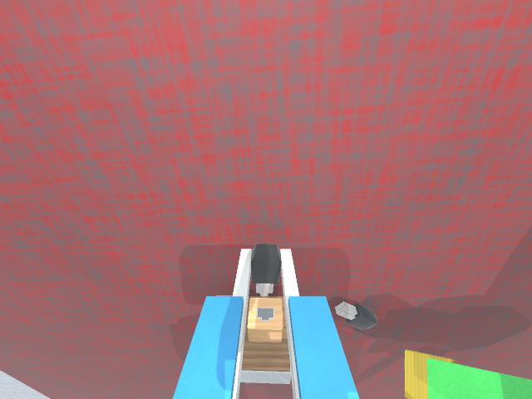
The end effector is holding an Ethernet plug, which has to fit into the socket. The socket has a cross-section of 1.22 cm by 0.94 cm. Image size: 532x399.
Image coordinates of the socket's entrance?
[265, 312]

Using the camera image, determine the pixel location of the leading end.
[264, 289]

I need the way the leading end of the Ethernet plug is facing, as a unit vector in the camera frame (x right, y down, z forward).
[-0.04, 0.82, 0.58]

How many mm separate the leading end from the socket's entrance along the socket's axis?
28.1 mm

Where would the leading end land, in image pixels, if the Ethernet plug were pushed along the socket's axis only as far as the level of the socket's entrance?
[264, 311]

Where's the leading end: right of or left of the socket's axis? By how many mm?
Left, 0.8 mm

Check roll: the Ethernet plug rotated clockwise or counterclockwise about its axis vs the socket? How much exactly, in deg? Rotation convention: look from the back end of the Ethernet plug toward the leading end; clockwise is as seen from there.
Counterclockwise, 1.6°

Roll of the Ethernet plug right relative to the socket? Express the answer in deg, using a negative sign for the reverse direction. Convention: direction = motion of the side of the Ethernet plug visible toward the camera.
+1.6

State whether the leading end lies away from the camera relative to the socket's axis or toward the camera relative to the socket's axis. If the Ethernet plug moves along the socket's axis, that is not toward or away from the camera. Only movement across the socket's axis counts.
Away

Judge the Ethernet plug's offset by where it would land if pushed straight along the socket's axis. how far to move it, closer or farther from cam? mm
closer, 1.3 mm
